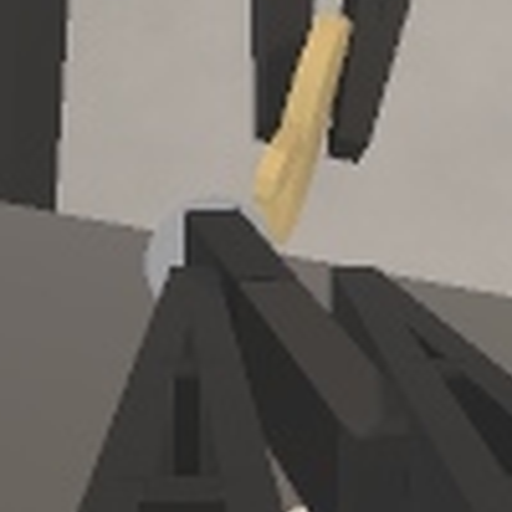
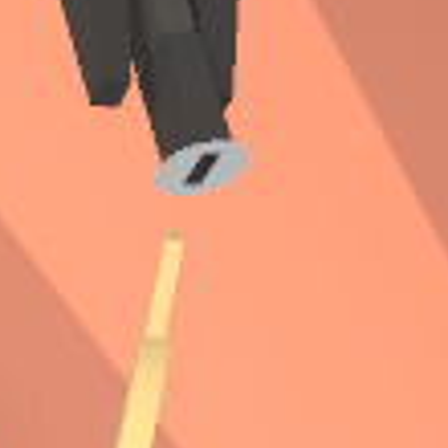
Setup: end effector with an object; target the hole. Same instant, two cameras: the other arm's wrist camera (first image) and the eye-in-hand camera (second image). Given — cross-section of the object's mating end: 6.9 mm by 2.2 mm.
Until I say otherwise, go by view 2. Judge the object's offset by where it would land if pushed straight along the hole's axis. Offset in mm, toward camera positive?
7.2 mm

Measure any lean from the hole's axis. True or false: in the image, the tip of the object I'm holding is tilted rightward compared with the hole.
True

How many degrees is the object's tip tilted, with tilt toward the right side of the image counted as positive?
22.7°

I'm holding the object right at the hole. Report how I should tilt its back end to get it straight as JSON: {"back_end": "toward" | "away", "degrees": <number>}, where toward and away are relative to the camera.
{"back_end": "away", "degrees": 10.5}

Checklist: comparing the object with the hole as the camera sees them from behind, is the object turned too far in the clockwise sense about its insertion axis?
No

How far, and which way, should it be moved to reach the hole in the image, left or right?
5.7 mm right
